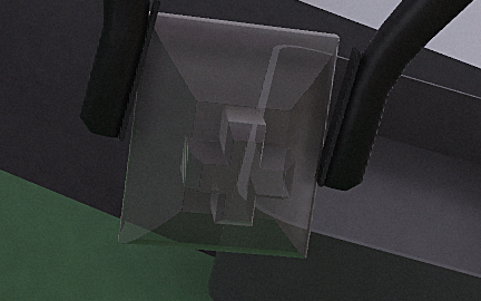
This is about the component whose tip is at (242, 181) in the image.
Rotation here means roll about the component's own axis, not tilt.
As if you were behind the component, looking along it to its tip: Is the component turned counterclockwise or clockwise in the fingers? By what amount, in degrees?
clockwise, 8 degrees
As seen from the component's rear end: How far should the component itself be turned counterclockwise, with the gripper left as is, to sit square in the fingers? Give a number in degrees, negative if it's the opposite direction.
8
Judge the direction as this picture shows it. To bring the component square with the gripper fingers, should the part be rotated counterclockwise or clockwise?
clockwise
